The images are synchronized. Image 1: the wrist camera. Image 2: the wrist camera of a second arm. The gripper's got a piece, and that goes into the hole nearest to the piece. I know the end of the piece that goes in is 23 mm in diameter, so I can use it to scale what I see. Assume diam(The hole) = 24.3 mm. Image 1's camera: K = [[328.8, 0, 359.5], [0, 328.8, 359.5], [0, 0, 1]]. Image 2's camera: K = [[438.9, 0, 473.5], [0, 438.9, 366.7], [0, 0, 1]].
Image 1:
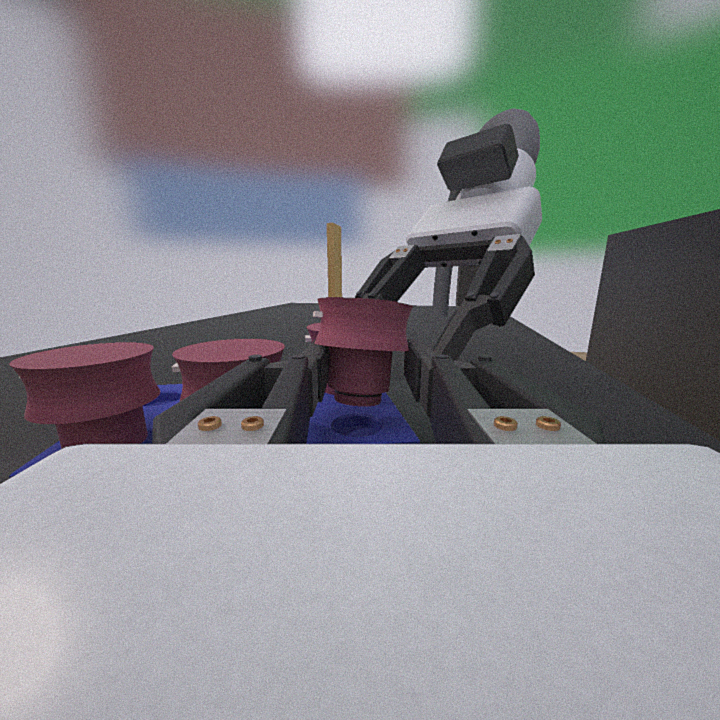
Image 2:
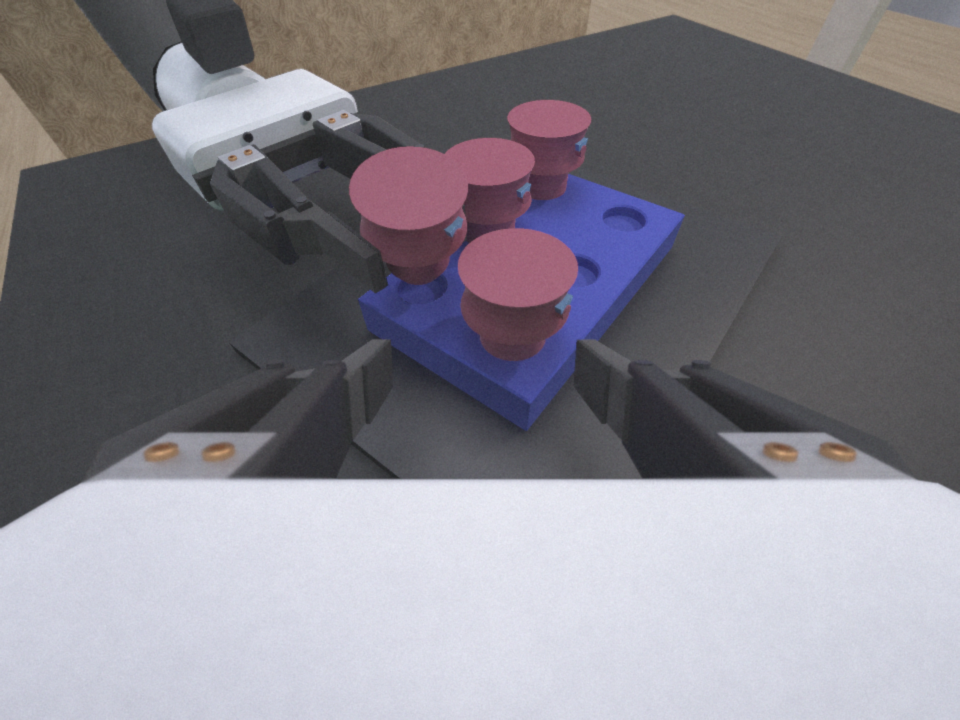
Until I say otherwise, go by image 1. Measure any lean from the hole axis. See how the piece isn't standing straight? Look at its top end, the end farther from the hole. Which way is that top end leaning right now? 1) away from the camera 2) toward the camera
1
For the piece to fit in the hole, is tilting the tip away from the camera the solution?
Yes
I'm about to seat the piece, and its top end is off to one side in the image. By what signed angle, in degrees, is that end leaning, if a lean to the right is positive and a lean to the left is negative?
4°
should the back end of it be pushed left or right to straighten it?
left
